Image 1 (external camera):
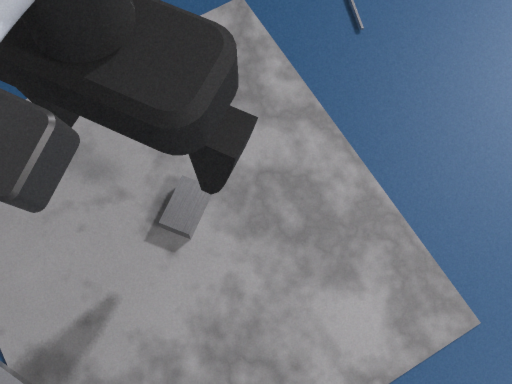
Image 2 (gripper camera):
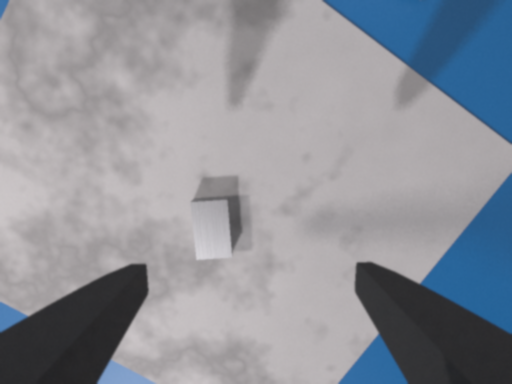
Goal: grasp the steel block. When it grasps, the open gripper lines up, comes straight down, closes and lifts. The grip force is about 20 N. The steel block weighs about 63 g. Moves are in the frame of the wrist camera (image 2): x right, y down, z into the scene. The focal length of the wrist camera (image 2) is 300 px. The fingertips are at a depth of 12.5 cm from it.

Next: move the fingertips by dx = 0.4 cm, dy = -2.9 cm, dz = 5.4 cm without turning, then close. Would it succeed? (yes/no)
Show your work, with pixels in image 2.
Open fingertips: (187, 203) and (331, 202)
Their height above the table: 0.6 cm
Way in: clear.
The fingers overlap it by 0.5 cm from their tips.
They only catch its edge, so the first finger pushes it aside.
Answer: no
